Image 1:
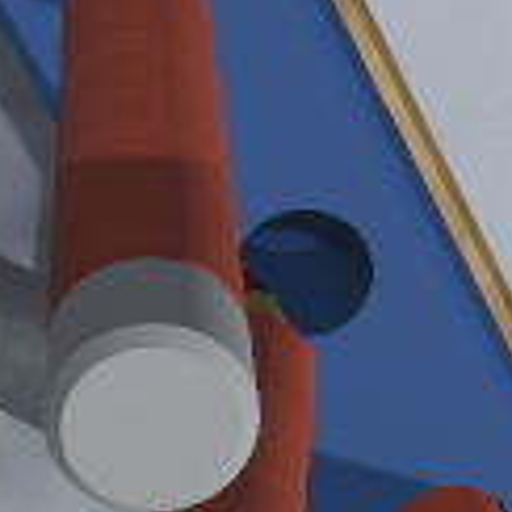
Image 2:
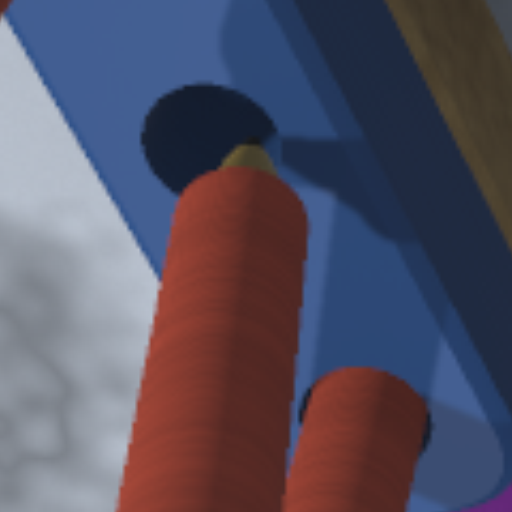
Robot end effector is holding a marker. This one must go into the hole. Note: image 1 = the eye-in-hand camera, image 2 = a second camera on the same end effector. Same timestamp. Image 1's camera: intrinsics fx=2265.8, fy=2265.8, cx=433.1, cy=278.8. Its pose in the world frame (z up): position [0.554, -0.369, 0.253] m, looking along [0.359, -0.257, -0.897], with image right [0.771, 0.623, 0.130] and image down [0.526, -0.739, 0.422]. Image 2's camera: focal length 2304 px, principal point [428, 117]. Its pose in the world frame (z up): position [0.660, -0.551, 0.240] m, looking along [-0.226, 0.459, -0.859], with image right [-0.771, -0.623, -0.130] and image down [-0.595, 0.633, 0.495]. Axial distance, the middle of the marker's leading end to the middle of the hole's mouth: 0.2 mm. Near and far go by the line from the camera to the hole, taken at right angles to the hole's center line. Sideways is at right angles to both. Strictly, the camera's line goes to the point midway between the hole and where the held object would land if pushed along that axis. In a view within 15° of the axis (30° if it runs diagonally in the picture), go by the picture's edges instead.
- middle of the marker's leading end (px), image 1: [260, 287]
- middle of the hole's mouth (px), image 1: [303, 274]
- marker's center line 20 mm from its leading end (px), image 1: [245, 391]
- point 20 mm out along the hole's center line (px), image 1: [320, 368]
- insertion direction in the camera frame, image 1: [-0.13, -0.42, 0.90]
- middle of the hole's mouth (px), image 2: [211, 146]
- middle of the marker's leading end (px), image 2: [253, 141]
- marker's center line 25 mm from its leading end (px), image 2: [233, 276]
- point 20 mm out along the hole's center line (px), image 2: [164, 259]
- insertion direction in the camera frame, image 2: [0.13, -0.50, 0.86]
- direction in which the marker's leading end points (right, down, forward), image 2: [0.00, -0.46, 0.89]
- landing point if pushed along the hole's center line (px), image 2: [253, 140]
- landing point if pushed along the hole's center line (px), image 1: [260, 286]
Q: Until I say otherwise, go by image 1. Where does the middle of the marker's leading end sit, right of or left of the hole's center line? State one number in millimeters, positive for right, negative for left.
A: -4
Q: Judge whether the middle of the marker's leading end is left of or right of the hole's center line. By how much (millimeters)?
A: 4 mm left
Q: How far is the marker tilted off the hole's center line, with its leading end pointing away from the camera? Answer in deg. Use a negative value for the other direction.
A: -1
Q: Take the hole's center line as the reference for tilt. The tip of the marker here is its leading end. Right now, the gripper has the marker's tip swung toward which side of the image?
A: Right
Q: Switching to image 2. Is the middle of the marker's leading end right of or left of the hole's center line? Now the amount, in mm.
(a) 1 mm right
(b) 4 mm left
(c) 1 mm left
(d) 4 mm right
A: d
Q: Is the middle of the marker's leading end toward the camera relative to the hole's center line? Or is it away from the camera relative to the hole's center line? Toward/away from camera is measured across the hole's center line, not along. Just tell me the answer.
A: toward
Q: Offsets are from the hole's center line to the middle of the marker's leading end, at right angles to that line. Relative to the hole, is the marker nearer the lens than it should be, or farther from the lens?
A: Nearer
